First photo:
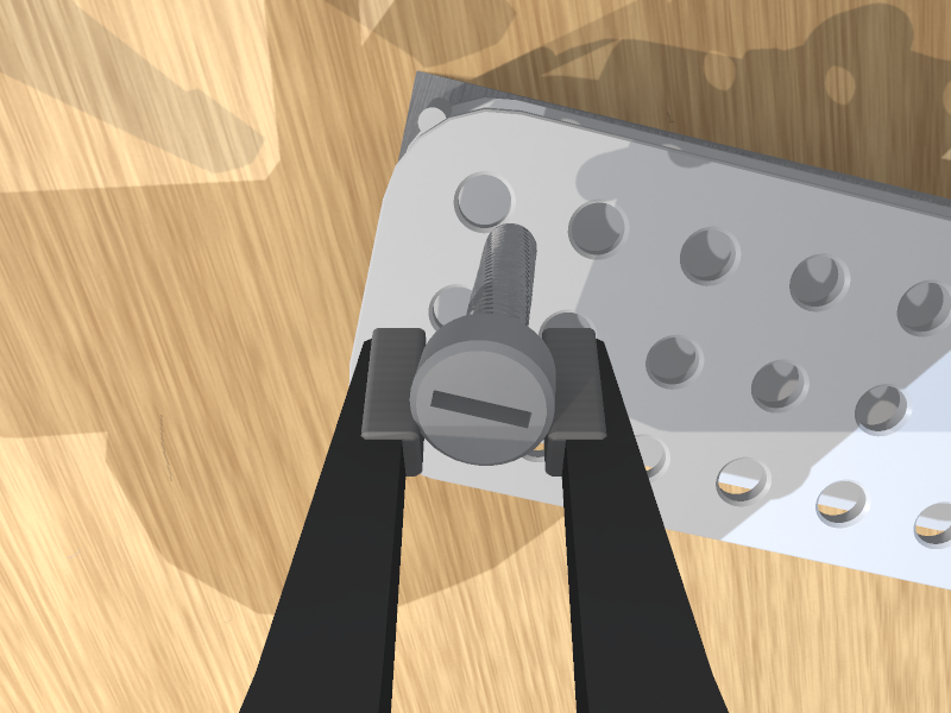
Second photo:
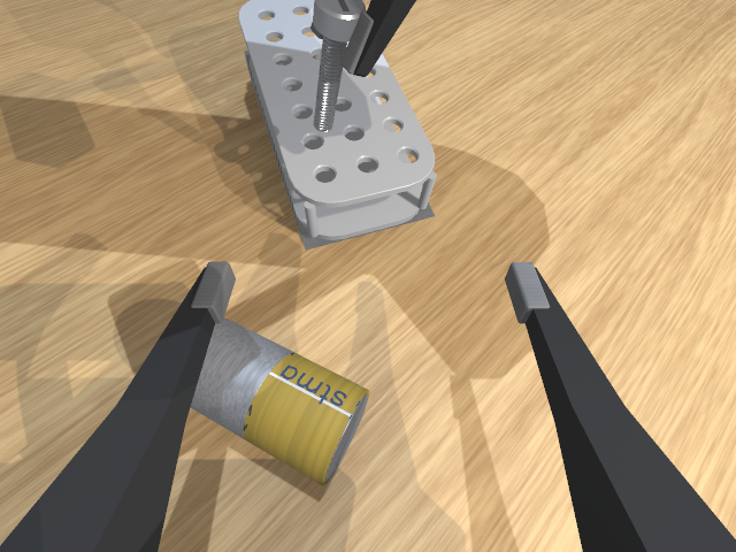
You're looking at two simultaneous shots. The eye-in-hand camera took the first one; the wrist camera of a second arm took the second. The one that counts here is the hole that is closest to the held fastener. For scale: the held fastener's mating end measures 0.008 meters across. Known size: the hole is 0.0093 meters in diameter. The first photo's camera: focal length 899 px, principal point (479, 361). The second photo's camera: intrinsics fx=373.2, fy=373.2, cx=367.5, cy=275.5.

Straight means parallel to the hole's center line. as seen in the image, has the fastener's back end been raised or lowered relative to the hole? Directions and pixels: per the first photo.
it's been lowered.
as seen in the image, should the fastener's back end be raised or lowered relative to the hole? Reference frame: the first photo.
it should be raised.
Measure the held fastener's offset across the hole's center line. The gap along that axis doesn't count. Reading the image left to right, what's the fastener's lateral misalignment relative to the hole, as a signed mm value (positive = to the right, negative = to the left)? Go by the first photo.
+3.9 mm
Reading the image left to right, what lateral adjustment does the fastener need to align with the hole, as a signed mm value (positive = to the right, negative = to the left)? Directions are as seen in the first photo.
-3.9 mm
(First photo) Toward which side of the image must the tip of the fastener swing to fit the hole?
Left
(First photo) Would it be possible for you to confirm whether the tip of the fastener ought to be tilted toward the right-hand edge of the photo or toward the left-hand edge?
It ought to be tilted toward the left-hand edge.
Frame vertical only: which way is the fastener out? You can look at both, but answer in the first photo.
Toward the bottom
